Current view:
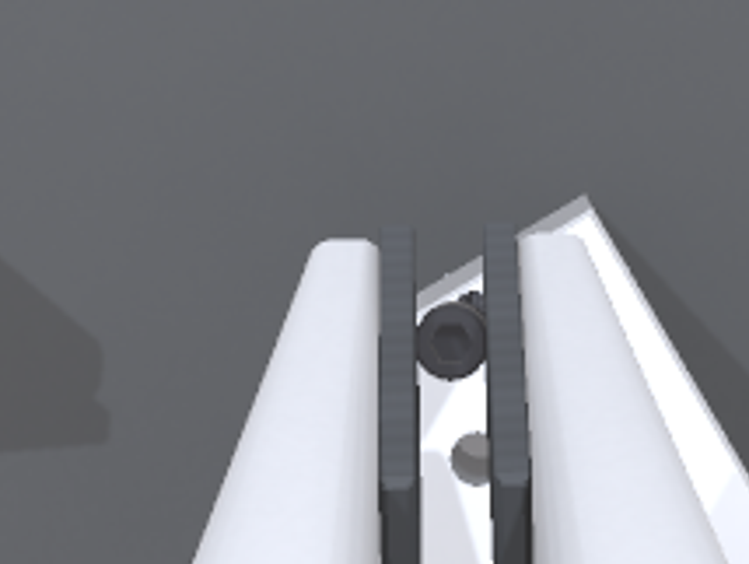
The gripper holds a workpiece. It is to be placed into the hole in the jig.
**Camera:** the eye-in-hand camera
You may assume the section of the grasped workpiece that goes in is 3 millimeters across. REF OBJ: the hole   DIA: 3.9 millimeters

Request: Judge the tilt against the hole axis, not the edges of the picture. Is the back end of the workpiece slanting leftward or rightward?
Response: It slants leftward.
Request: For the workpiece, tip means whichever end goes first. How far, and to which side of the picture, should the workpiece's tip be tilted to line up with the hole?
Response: 2.0° to the left
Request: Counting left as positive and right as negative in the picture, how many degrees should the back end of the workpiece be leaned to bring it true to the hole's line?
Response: -2.0°
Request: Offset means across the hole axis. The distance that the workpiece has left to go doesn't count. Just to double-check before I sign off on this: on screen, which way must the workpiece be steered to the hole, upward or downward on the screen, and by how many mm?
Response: Downward, 11.3 mm
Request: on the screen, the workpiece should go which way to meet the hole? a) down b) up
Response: a
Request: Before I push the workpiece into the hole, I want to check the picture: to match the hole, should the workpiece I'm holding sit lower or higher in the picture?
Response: lower
